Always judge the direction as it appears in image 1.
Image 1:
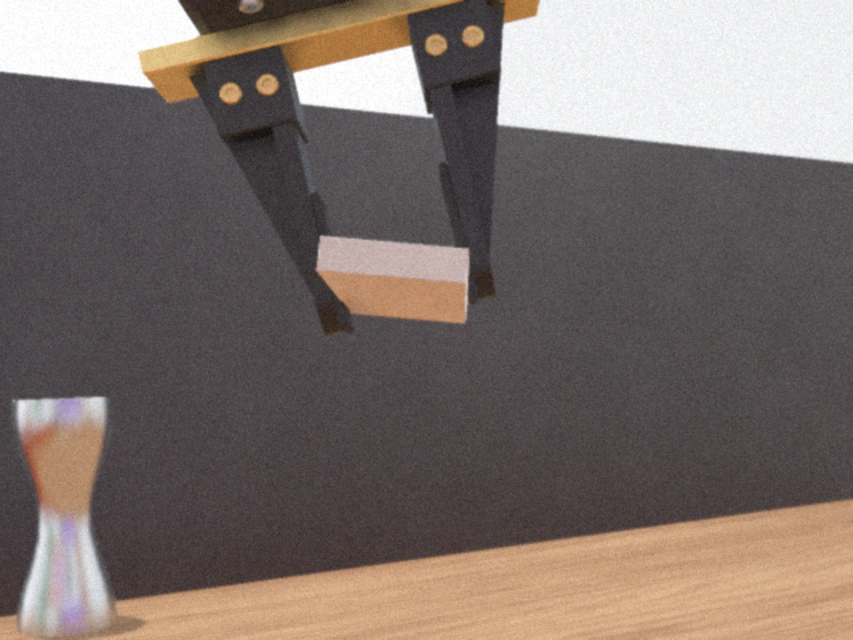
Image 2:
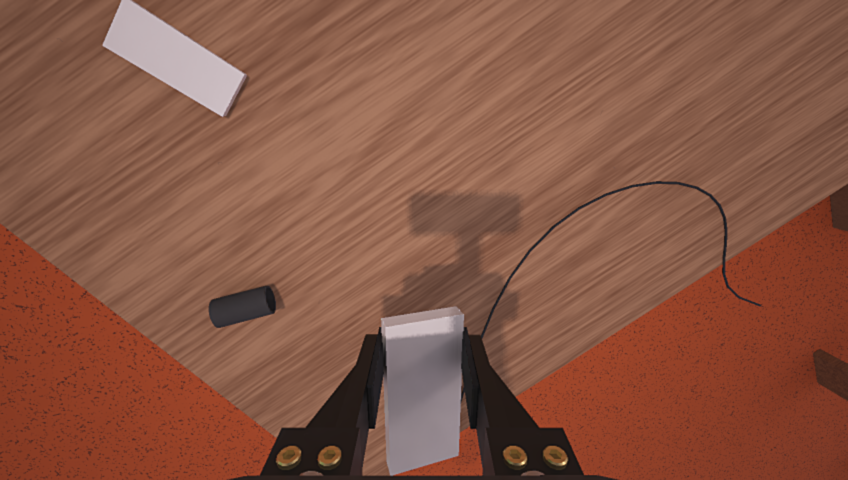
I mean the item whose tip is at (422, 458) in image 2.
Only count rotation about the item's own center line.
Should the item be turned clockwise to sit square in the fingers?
No
